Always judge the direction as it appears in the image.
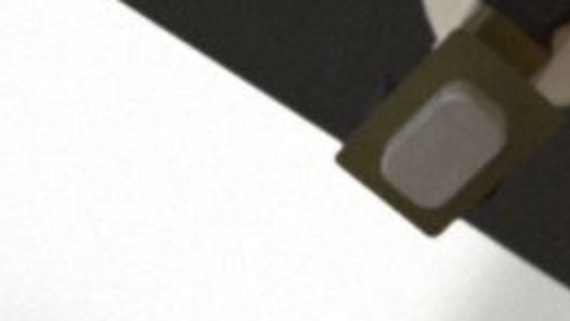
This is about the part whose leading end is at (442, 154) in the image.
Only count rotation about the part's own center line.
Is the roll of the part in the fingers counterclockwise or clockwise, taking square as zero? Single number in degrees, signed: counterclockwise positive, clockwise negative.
-12

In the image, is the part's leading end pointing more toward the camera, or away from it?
Toward
